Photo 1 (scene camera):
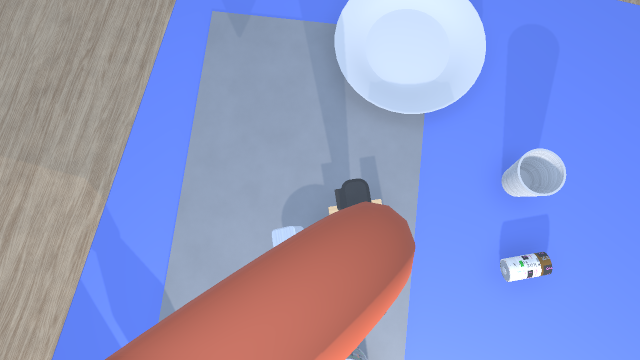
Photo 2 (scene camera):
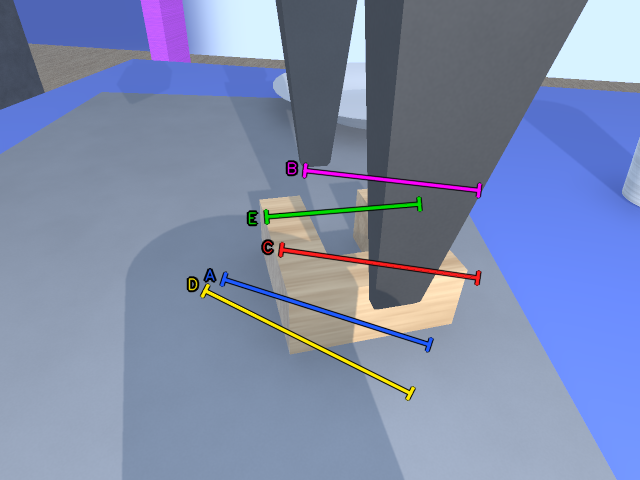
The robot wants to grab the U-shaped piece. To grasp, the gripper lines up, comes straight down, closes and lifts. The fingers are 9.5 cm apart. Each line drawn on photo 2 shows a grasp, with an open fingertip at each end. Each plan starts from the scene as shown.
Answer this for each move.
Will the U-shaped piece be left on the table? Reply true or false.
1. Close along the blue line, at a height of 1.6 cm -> true
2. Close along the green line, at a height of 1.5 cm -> true
